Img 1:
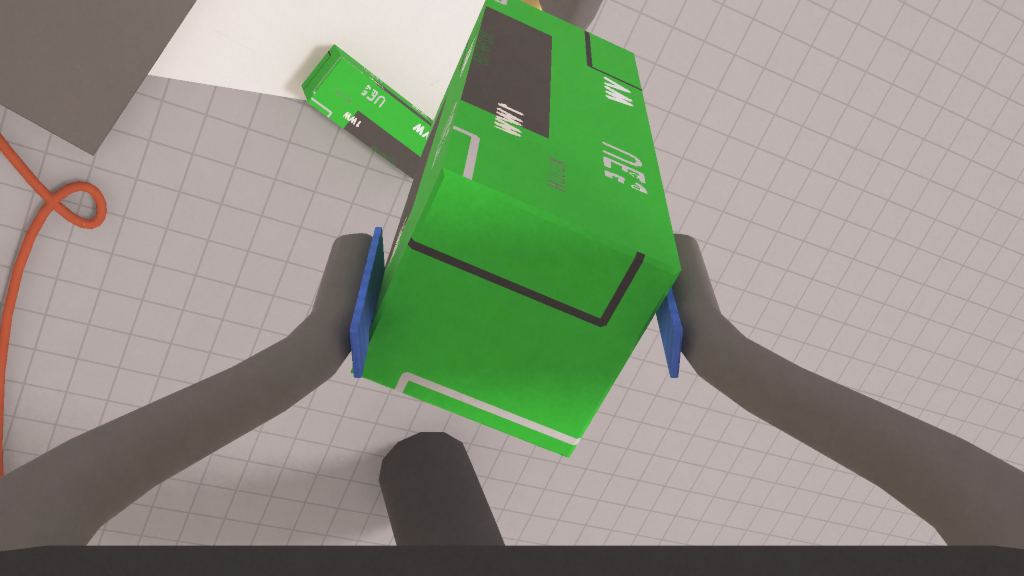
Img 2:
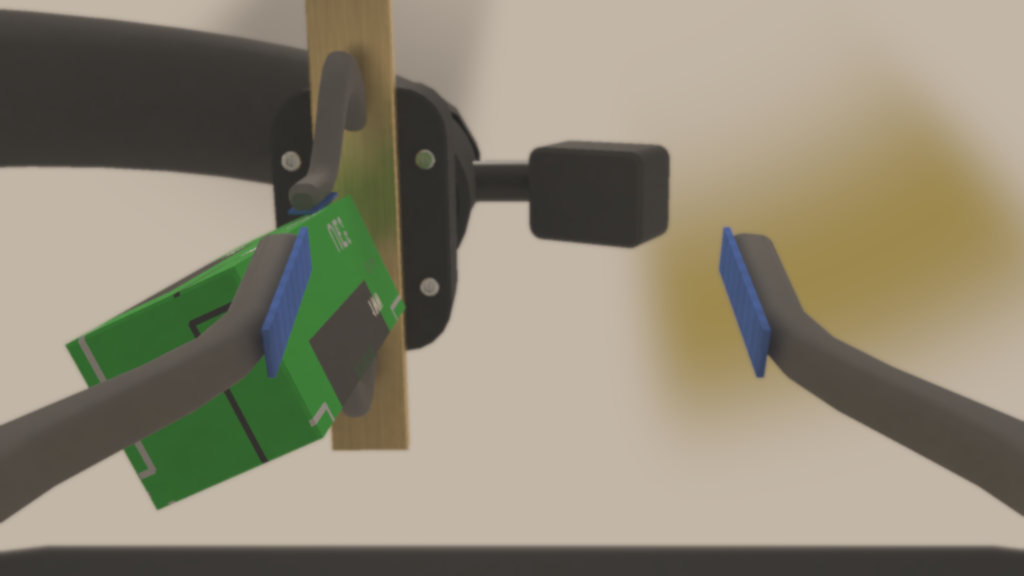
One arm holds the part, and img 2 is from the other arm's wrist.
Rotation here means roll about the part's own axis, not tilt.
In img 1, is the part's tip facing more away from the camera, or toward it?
away
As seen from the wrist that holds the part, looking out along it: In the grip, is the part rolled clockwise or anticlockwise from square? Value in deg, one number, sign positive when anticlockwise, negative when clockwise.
-24
